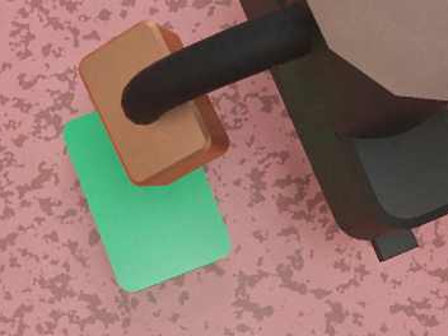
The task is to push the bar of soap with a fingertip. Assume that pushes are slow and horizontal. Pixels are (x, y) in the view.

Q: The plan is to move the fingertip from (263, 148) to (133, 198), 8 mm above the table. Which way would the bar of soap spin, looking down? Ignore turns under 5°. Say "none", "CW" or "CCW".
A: none
